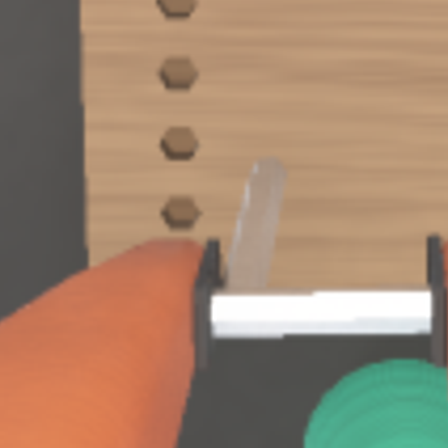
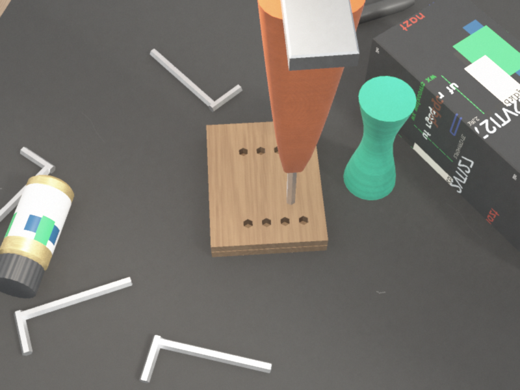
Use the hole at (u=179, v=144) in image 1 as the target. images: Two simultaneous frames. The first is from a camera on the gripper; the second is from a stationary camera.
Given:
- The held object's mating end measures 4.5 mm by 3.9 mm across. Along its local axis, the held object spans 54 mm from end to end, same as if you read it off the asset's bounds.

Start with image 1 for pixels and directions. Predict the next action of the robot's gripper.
Swing the held object's tail end 2 degrees right, pivoting on its tip. Shift the held object 11.2 mm left and 1.8 mm closer to the camera. Then slide it straight in.
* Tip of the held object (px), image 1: (268, 172)
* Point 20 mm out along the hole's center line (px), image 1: (167, 189)
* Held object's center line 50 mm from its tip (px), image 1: (239, 304)
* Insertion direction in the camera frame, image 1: [-0.10, -0.22, 0.97]
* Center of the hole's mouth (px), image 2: (285, 221)
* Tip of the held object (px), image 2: (290, 201)
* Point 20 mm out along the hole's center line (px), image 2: (286, 199)
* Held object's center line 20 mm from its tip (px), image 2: (291, 180)
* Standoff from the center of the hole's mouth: 0.2 mm
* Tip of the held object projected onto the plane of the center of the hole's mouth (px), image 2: (290, 201)
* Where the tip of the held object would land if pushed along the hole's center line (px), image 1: (268, 171)
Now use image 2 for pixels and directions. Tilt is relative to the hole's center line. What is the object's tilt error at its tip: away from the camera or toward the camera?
The tip is off by 2° away from the camera.
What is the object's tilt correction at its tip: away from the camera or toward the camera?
The tip needs 2° toward the camera.
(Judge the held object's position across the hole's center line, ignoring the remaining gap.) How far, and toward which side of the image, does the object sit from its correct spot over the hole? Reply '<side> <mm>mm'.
right 2.1mm
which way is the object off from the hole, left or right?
right
